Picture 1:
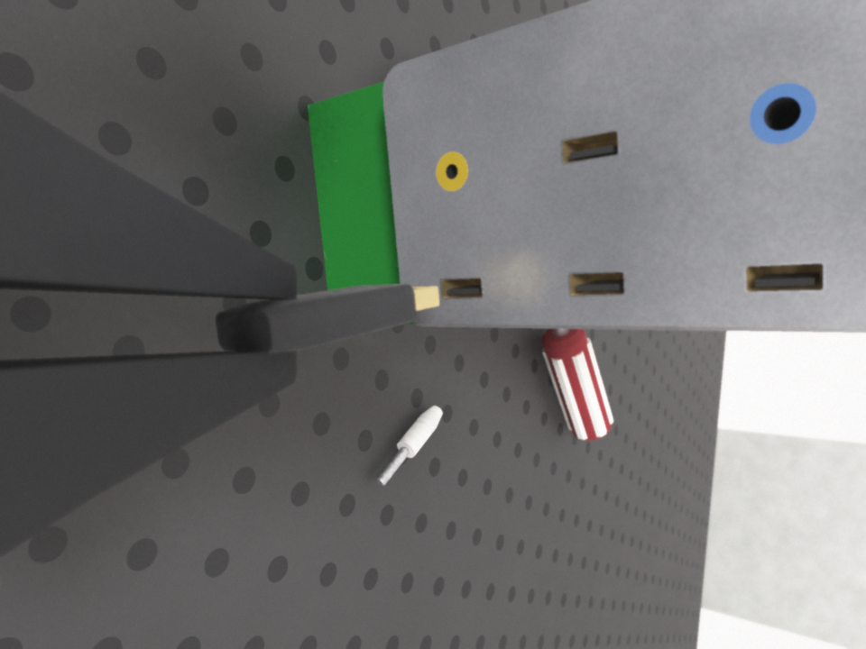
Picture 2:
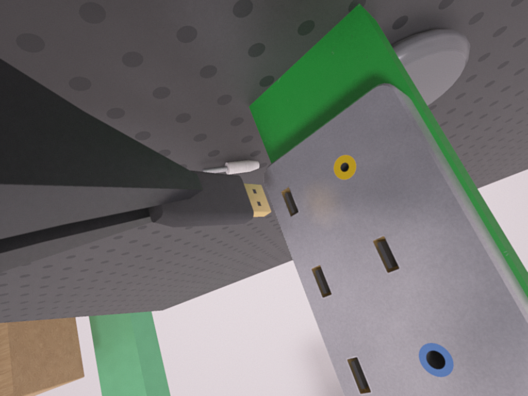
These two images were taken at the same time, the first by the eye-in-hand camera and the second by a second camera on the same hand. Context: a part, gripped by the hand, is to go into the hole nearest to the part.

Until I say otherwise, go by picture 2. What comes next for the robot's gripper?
It's lined up and straight, so push it straight in.
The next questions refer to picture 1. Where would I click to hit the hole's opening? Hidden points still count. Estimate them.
[461, 288]
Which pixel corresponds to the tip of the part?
[418, 296]
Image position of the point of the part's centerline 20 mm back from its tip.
[359, 308]
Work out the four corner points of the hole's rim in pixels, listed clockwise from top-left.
[440, 279], [480, 278], [482, 297], [442, 298]
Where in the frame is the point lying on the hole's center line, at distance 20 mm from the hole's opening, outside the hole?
[412, 297]
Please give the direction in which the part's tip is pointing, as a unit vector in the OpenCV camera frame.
[0.59, -0.16, 0.79]
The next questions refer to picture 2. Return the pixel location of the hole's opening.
[289, 201]
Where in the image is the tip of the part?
[262, 200]
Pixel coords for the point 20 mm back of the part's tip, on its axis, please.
[225, 199]
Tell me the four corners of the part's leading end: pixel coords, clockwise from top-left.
[254, 189], [261, 184], [271, 211], [263, 216]
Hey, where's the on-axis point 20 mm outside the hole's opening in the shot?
[259, 200]
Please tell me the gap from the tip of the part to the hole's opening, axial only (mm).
17.9
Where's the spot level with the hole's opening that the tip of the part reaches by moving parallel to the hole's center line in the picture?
[289, 201]
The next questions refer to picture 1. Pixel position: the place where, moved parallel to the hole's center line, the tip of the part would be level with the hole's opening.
[461, 288]
